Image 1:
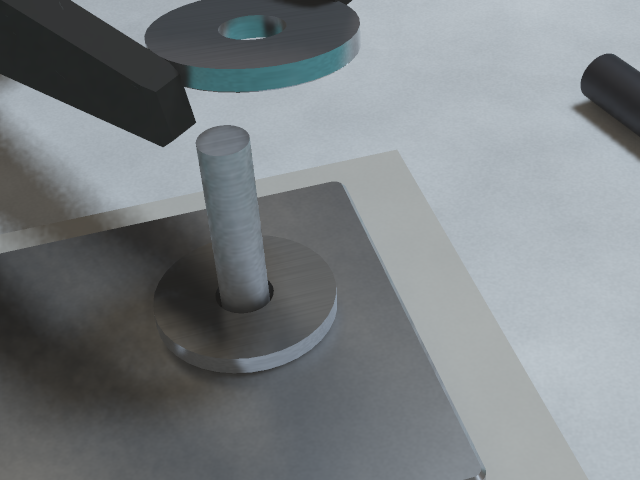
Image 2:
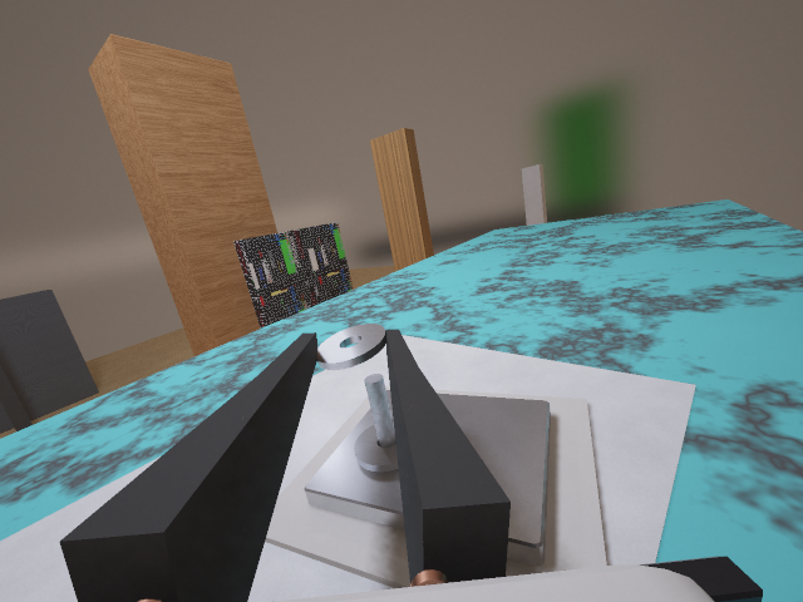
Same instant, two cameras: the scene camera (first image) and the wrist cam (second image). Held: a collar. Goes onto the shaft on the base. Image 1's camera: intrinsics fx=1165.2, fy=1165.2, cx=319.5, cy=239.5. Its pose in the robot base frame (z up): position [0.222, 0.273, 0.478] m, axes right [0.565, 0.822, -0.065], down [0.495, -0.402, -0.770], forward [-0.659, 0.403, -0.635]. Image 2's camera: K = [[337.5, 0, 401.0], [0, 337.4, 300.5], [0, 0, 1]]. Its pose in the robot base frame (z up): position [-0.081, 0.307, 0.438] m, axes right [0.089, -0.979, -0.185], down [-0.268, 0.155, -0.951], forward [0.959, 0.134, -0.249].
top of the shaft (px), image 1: (222, 140)
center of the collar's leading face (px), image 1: (254, 50)
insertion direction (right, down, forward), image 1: [0.07, 0.77, 0.63]
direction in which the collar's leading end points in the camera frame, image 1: [0.06, 0.86, 0.51]
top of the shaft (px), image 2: (373, 378)
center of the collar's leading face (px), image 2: (353, 348)
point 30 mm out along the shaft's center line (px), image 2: (360, 321)
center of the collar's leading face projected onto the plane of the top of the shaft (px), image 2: (360, 378)
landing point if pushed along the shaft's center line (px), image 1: (263, 130)

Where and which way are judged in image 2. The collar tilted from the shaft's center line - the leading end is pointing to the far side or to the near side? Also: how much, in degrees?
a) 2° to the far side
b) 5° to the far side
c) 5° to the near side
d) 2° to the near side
b

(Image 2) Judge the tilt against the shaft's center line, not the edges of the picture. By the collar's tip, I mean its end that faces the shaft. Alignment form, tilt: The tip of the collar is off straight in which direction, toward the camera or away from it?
The tip is off straight by 5° away from the camera.

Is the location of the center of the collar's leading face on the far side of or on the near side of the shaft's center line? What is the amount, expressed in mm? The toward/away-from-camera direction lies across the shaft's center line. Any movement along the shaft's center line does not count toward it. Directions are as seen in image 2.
far side, 4.0 mm

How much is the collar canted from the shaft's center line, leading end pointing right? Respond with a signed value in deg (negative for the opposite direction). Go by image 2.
7

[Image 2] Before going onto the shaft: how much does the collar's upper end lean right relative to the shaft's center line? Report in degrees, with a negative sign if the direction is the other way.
-7

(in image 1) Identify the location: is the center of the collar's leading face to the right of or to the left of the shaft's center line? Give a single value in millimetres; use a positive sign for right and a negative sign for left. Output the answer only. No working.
7.4

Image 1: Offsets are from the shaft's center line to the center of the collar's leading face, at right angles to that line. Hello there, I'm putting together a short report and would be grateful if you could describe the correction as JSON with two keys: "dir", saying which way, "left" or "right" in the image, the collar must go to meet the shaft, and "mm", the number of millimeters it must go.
{"dir": "left", "mm": 7.4}
